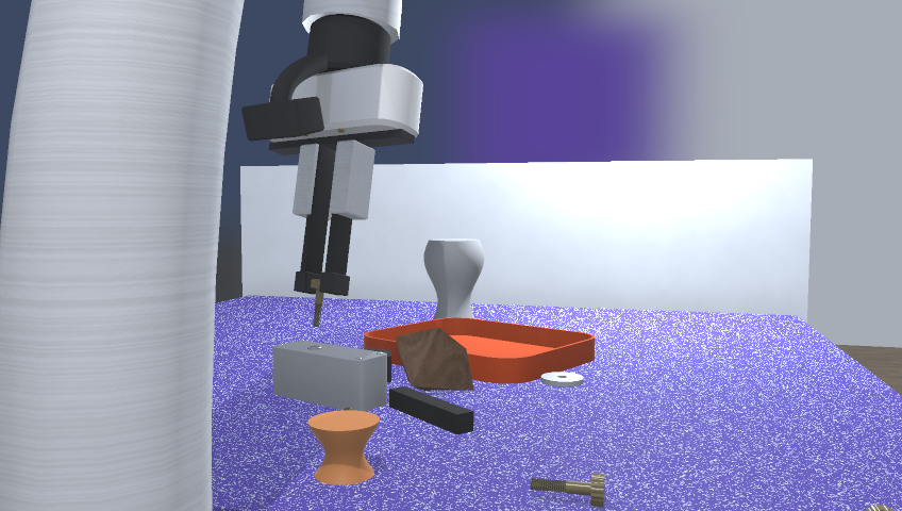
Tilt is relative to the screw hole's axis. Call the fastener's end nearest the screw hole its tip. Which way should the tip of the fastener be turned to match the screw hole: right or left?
Right

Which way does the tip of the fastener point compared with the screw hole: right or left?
Left

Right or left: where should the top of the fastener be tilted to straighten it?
left

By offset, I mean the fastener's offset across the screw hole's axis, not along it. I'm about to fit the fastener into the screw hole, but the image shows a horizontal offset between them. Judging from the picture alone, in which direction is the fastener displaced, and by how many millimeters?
Right, 1.3 mm.

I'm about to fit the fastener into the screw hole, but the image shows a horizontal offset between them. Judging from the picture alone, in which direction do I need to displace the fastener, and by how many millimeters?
Left, 1.3 mm.

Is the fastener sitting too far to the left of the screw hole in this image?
No
